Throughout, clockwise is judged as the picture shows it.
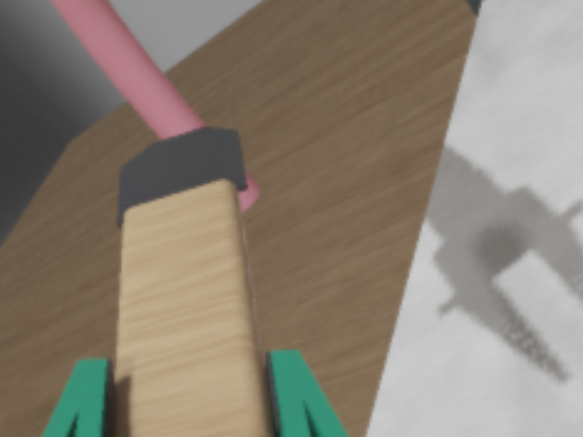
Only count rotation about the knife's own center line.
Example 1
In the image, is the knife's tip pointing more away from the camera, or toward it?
Away

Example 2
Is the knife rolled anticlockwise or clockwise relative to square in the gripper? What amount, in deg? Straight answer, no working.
17° anticlockwise

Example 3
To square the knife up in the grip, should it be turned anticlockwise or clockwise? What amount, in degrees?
17° clockwise
